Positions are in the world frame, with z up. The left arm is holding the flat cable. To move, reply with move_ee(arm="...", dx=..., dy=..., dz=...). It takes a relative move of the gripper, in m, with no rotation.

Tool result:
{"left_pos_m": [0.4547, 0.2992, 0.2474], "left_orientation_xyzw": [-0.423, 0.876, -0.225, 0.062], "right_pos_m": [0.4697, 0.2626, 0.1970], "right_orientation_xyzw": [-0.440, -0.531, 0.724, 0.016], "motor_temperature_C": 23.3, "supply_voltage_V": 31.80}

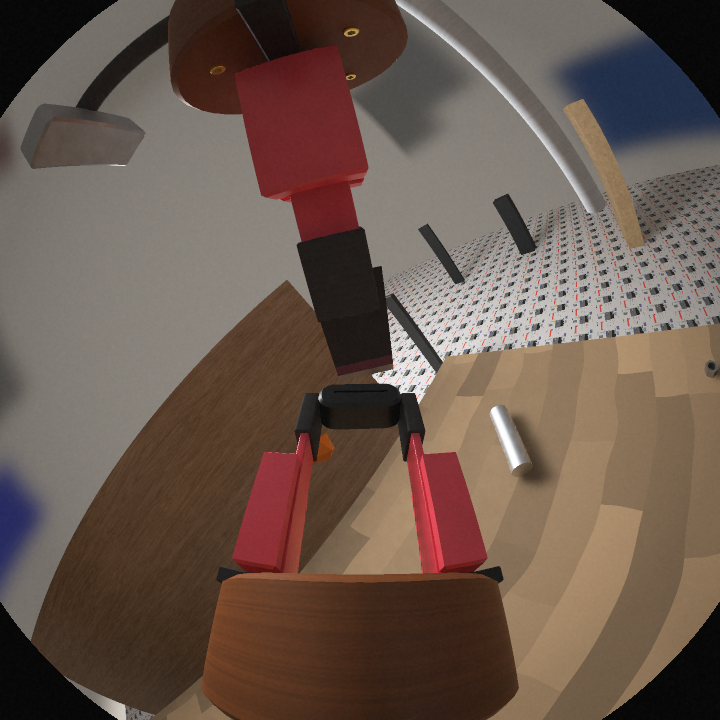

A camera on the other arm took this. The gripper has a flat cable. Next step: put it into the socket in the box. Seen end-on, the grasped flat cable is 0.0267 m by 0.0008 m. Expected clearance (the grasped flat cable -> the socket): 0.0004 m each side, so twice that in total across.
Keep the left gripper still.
move_ee(arm="left", dx=0.0000, dy=0.0000, dz=0.0000)
